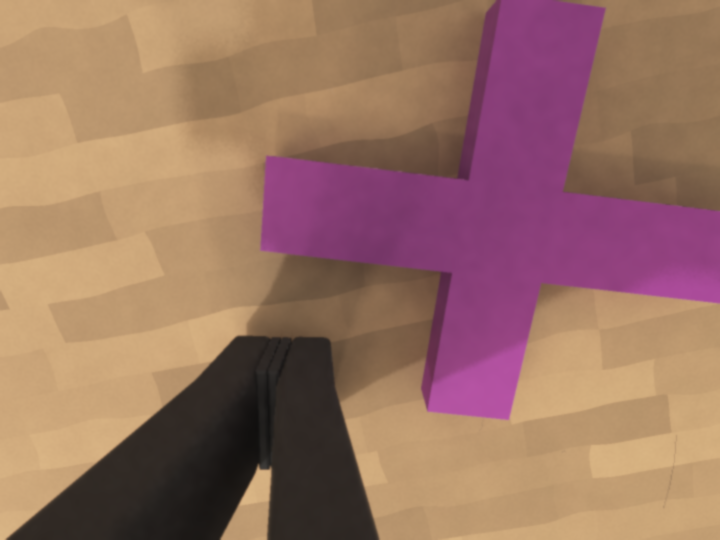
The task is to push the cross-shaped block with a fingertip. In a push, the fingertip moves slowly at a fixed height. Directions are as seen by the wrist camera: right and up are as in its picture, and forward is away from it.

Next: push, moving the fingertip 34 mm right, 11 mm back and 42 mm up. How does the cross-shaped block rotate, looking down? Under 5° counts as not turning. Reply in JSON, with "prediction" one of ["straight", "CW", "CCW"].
{"prediction": "CW"}

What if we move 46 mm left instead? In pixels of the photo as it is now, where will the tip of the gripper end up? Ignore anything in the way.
(87, 380)
